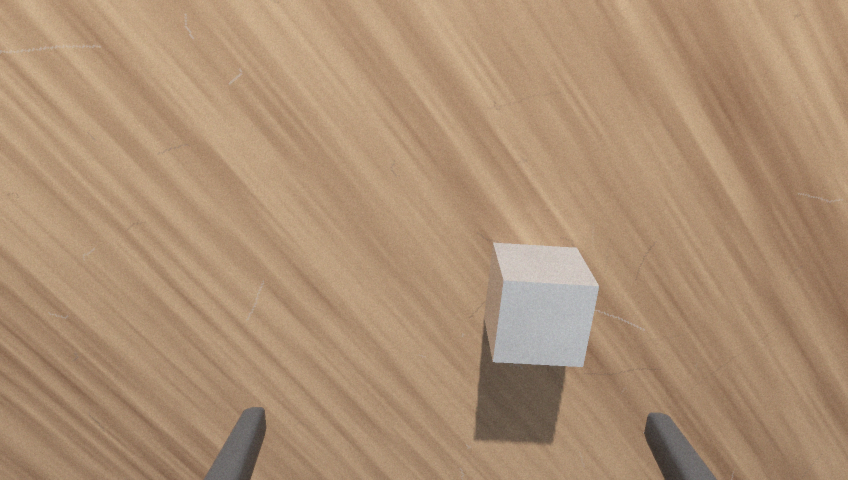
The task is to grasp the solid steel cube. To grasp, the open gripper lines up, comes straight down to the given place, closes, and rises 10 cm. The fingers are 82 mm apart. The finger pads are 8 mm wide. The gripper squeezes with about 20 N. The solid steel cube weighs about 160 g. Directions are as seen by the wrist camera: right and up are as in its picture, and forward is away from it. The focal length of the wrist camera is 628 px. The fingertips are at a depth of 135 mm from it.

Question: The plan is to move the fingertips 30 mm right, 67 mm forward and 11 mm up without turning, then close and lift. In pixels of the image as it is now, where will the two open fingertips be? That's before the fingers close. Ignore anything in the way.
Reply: [411, 324] and [664, 328]

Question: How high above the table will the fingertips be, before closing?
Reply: 10 mm

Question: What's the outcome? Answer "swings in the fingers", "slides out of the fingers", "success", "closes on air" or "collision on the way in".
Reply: success

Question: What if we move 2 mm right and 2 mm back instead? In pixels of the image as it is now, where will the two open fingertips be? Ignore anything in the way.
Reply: [273, 422] and [660, 427]

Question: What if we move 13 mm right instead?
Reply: [327, 419] and [706, 424]

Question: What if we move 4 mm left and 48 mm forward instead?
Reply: [293, 371] and [574, 376]
